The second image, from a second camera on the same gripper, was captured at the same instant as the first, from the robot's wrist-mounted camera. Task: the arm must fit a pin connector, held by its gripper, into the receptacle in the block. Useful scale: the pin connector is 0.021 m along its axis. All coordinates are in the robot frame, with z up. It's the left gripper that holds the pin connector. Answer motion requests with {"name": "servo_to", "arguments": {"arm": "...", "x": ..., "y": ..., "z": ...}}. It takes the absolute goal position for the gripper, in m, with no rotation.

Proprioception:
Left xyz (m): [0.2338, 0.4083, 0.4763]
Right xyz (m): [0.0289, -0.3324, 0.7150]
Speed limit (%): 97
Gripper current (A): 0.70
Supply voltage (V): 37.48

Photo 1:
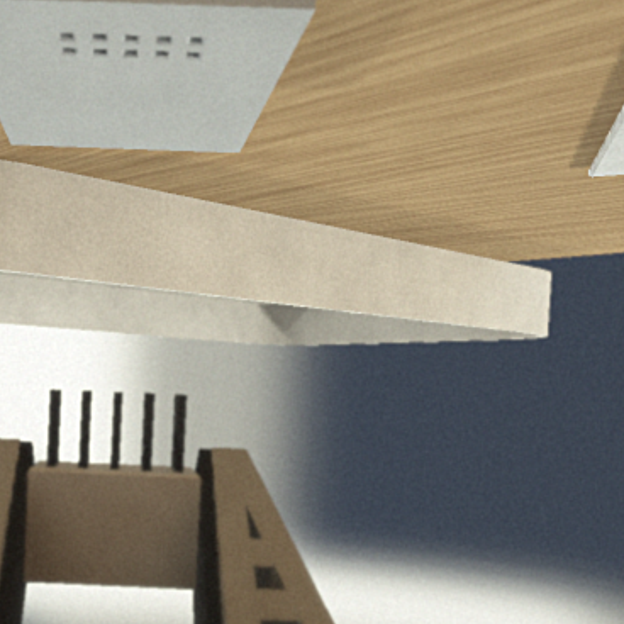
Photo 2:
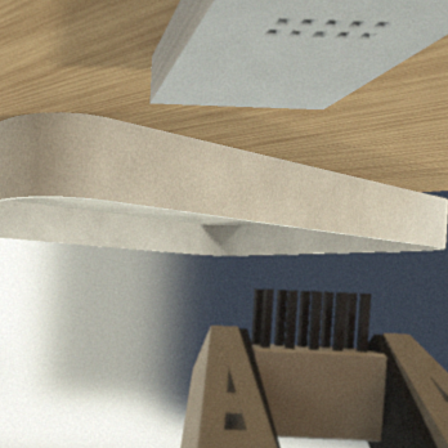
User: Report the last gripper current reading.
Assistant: 0.70 A

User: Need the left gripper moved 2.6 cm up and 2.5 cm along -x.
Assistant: {"name": "servo_to", "arguments": {"arm": "left", "x": 0.2088, "y": 0.4083, "z": 0.5023}}

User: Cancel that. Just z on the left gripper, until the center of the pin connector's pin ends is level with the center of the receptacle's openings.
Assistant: {"name": "servo_to", "arguments": {"arm": "left", "x": 0.2338, "y": 0.4083, "z": 0.4383}}
